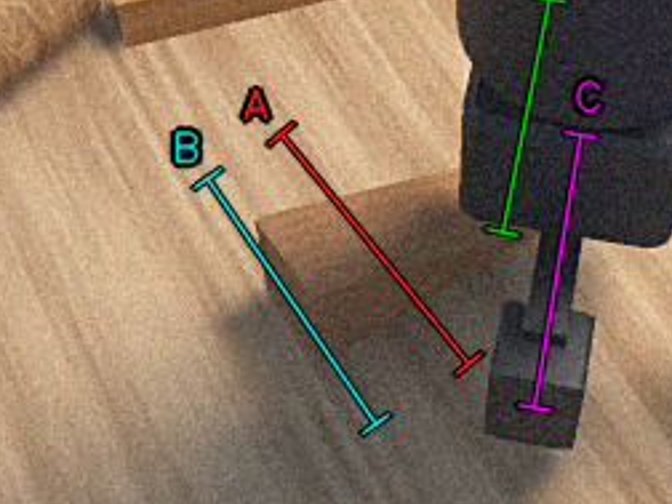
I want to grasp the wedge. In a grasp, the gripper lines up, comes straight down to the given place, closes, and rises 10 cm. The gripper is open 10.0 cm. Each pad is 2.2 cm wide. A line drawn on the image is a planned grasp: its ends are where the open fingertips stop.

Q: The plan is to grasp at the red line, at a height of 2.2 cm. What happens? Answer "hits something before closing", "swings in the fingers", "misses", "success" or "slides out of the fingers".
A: success
